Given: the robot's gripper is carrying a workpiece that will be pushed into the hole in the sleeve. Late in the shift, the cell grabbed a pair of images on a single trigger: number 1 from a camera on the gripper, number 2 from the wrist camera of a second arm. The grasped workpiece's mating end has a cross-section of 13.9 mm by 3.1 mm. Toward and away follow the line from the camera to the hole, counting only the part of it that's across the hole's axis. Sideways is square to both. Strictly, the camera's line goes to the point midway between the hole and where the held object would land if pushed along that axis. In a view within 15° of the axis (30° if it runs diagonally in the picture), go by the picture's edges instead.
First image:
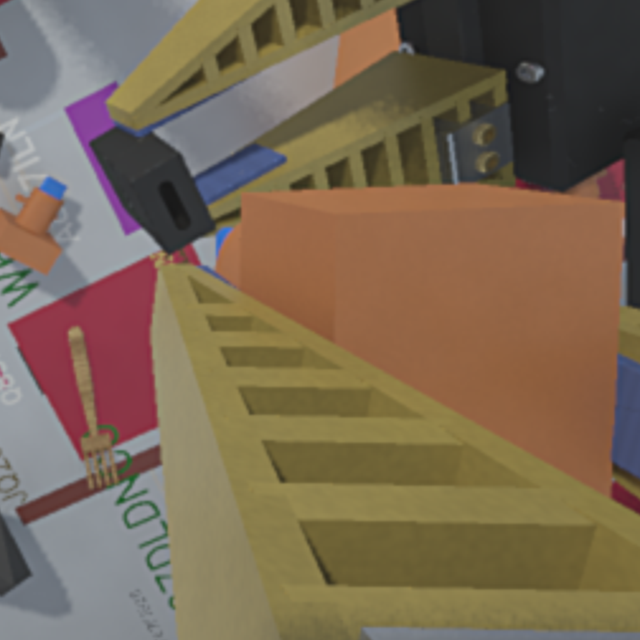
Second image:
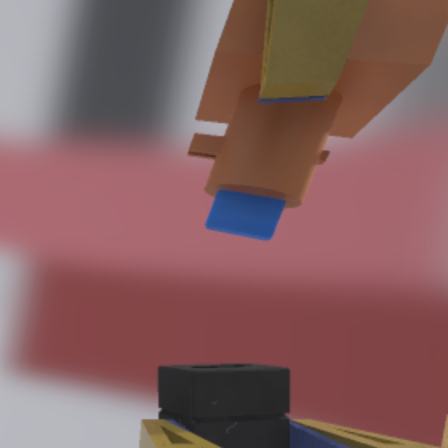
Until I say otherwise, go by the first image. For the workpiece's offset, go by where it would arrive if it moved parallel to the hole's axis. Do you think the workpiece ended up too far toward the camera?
Yes
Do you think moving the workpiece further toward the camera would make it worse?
Yes
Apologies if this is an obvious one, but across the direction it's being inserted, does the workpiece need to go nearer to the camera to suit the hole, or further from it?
further
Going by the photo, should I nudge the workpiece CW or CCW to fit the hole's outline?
Nudge it 31° CCW.
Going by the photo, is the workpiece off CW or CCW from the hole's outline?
It's off 31° CW.
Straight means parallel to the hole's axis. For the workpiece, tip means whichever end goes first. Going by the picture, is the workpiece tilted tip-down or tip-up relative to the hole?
tip-down
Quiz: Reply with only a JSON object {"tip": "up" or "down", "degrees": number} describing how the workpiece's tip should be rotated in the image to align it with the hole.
{"tip": "up", "degrees": 11}
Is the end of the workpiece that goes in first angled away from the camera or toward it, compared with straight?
away
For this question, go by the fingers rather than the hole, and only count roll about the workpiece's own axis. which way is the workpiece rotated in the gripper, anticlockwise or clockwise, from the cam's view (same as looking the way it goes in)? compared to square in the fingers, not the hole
anticlockwise
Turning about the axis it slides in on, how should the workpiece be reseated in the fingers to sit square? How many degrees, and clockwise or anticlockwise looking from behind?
3 degrees clockwise
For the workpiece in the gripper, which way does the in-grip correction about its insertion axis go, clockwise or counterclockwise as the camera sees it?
clockwise
